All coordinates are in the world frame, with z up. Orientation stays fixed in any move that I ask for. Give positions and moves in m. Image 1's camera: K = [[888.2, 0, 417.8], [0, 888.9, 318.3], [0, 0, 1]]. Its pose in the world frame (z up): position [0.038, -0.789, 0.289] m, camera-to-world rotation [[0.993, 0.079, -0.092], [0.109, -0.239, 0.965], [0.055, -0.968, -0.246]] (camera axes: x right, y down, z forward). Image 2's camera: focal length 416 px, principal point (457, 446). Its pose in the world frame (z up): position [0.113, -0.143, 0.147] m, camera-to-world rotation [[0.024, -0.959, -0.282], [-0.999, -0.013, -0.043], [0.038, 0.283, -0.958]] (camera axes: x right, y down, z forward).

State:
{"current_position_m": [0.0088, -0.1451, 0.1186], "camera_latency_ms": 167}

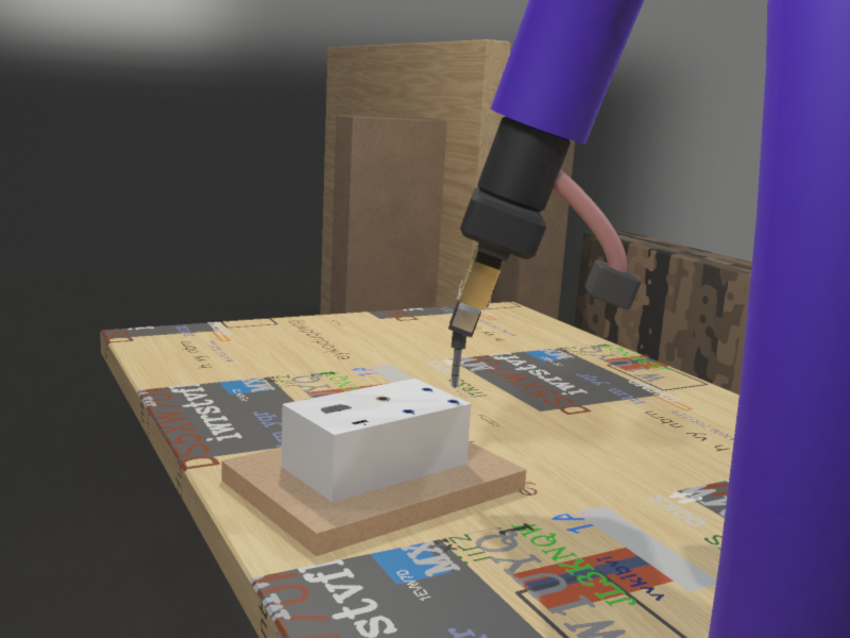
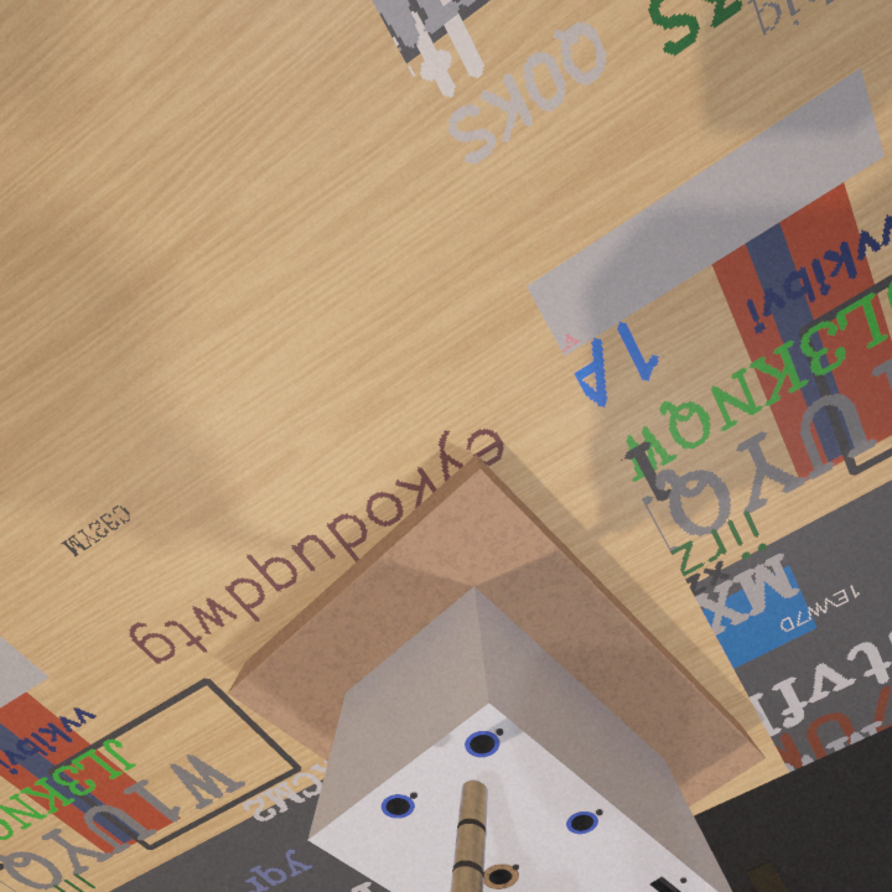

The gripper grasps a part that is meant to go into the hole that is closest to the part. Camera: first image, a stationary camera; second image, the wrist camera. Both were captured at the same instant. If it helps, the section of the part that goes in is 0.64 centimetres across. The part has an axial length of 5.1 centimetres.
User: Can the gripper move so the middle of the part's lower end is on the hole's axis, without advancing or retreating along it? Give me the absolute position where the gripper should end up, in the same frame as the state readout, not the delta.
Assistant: [0.0089, -0.1478, 0.1186]
